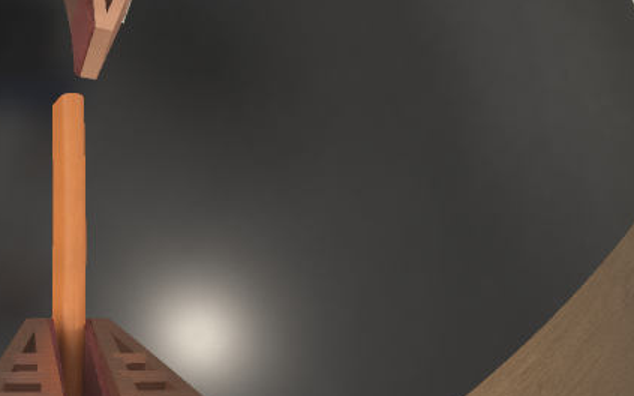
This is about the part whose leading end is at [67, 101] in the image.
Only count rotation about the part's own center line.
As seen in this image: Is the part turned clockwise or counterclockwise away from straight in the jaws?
clockwise

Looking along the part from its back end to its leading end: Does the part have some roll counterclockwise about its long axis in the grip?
no

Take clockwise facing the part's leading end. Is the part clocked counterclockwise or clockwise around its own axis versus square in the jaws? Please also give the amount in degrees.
13.8° counterclockwise
